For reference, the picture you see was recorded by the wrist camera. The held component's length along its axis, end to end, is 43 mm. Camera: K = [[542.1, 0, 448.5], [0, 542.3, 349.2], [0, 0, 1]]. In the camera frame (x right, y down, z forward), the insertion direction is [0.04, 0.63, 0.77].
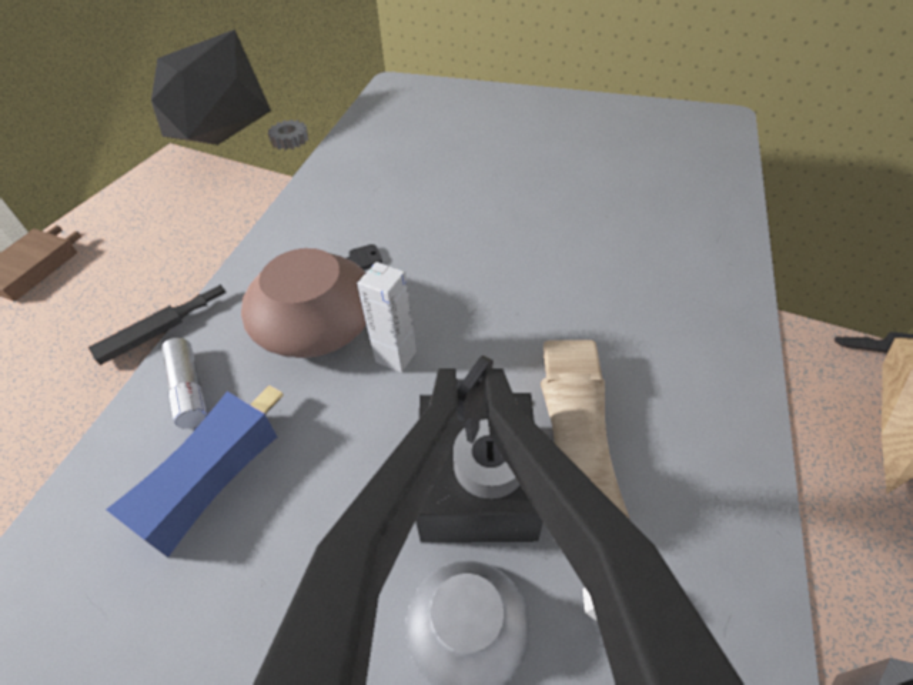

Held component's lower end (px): [470, 440]
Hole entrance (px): [490, 451]
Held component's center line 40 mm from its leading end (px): [474, 378]
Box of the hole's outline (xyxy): [486, 441, 494, 461]
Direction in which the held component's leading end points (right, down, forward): [0.00, 0.61, 0.79]
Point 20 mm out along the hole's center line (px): [491, 423]
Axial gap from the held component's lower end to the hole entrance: 6.3 mm
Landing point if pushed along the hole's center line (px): [471, 448]
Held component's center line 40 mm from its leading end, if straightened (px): [470, 375]

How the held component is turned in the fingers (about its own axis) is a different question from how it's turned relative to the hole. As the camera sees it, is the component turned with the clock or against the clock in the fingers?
with

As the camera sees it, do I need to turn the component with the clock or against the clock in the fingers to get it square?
against

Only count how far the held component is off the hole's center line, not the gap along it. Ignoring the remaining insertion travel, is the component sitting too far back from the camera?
Yes.

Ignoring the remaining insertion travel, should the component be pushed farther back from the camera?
No.

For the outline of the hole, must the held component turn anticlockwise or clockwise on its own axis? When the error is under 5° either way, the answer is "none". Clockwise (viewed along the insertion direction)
Anticlockwise

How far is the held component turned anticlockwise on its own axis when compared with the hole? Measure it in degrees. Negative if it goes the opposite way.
-31.6

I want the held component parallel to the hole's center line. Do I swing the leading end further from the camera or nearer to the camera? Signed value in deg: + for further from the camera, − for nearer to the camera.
-1.3
